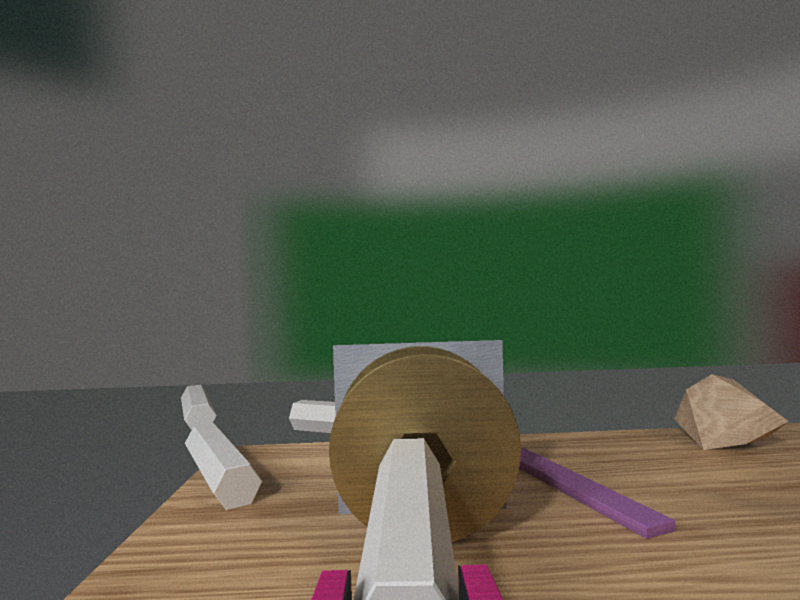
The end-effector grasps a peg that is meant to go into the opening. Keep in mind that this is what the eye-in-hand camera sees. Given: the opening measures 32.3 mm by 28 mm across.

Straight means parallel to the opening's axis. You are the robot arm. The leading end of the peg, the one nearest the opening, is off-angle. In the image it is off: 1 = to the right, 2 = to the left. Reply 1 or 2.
1

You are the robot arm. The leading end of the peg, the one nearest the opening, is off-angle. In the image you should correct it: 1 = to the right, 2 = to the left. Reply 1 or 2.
2

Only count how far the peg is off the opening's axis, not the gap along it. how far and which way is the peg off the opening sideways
6.2 mm left
